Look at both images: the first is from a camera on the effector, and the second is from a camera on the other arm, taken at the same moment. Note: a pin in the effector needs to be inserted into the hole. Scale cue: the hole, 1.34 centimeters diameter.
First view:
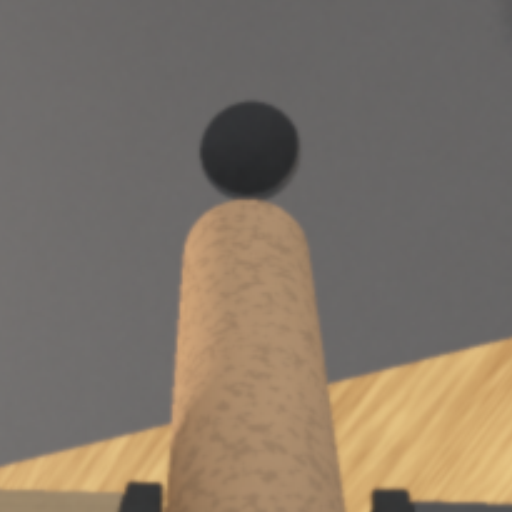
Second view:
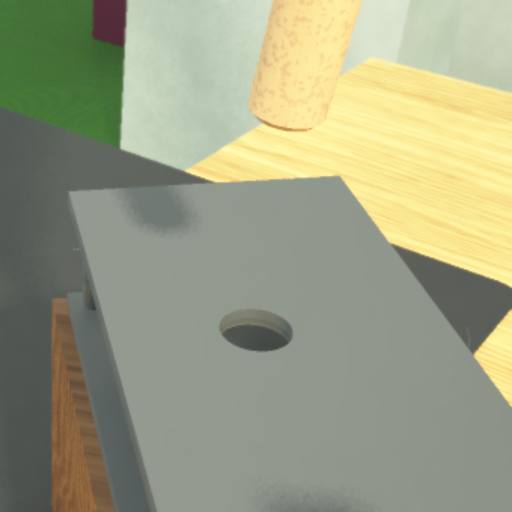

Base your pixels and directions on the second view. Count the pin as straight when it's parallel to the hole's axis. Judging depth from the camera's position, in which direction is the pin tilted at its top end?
Toward the camera's position
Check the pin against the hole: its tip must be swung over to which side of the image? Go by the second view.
Right
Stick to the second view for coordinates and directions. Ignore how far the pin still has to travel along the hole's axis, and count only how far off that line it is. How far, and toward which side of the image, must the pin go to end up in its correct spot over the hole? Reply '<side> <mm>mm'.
right 0.6mm
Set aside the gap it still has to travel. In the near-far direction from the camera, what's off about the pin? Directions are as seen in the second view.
It's too near the camera.
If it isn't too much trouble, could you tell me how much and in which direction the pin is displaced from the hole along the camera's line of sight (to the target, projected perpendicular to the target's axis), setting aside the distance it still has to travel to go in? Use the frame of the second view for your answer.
3.4 mm toward the camera
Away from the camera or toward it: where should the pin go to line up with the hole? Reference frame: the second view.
Away from it
